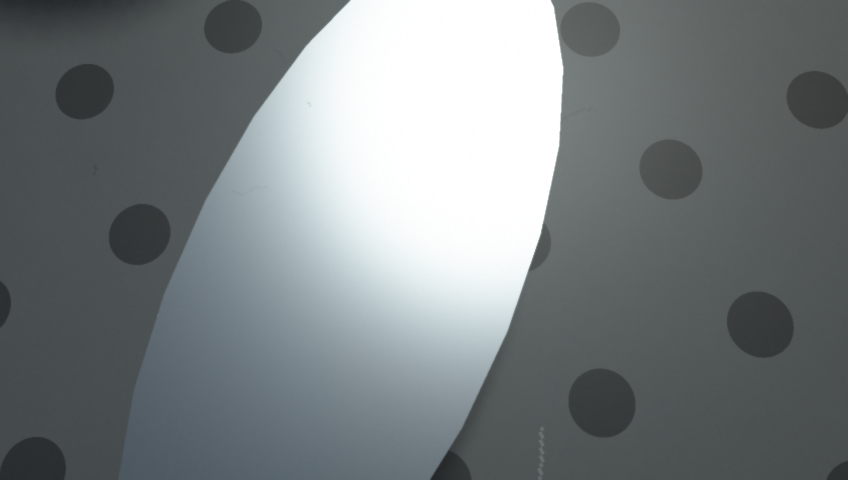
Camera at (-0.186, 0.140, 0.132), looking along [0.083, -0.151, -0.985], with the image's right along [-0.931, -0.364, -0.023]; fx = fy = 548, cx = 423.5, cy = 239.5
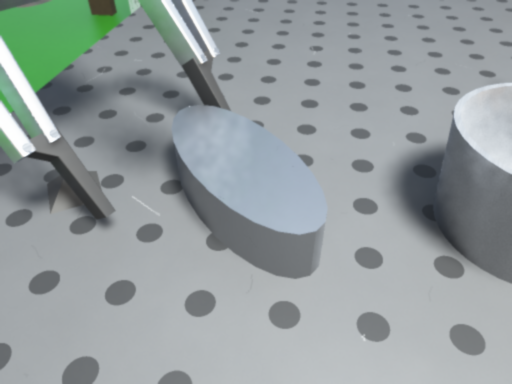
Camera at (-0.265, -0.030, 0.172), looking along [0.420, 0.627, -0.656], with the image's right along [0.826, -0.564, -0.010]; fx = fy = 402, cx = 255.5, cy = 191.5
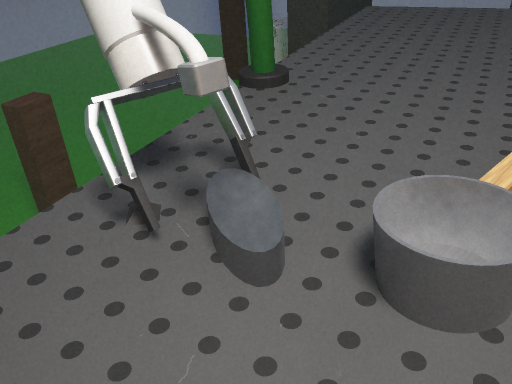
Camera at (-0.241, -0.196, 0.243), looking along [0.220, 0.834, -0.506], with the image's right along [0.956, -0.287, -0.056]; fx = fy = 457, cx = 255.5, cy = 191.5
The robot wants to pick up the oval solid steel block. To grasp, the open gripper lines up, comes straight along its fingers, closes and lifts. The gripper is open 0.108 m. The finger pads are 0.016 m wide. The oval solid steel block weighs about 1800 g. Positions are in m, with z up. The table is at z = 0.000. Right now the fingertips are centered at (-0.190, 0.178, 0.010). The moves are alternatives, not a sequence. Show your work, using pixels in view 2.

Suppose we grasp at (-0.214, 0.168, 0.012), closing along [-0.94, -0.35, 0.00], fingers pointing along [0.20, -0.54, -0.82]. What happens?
Open fingertips: (72, 237) and (203, 144)
Their height above the table: 0.012 m
Way in: a finger hits the oval solid steel block at (182, 110).
Answer: A finger hits the oval solid steel block on the way in.

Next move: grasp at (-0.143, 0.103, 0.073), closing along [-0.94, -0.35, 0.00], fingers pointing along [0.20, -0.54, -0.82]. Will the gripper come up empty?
Open fingertips: (246, 159) and (356, 68)
Their height above the table: 0.073 m
Way in: clear.
Between the pads: nothing. They close 0.042 m short of it.
Answer: Yes.
